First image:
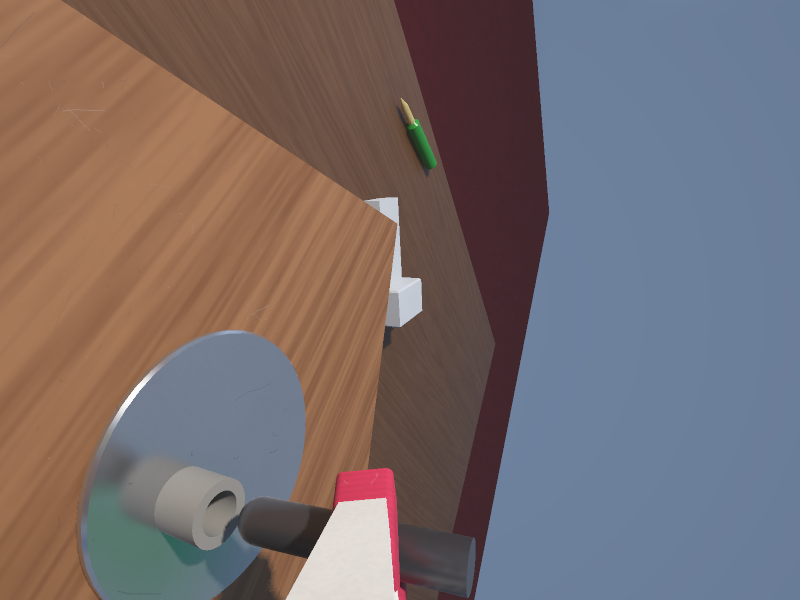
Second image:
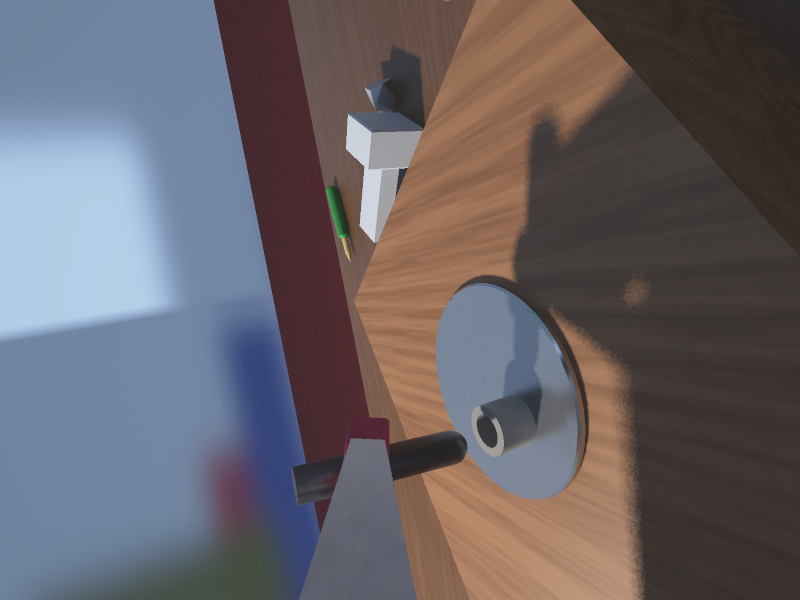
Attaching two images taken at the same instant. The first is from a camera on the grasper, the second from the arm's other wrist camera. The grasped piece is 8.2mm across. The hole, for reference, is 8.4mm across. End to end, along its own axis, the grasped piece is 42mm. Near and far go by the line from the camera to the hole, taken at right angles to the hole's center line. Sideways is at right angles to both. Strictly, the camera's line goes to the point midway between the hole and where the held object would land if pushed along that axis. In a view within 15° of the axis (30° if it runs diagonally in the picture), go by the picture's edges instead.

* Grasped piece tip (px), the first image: (242, 516)

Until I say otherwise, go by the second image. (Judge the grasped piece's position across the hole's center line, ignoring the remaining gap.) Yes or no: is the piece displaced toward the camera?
No
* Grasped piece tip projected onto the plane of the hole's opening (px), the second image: (486, 436)
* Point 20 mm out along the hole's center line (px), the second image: (417, 456)

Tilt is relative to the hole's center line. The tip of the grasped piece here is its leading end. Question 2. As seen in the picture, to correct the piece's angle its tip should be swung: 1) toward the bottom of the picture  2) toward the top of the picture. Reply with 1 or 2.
2

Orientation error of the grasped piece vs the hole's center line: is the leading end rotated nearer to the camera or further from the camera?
Nearer
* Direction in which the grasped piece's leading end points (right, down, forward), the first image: [-0.94, -0.03, 0.34]
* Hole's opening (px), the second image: (486, 431)
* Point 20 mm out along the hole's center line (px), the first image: (306, 545)
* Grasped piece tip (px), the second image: (465, 443)
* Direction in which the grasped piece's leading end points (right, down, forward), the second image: [0.94, -0.13, 0.32]
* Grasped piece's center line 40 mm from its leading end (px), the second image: (302, 484)
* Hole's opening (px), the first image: (220, 513)
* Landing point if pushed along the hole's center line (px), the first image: (217, 507)
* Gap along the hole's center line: 6.3 mm
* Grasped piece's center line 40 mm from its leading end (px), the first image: (459, 564)

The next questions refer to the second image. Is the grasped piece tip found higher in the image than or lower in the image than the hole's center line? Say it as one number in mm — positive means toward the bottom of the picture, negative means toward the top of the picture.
1.0

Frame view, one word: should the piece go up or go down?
up
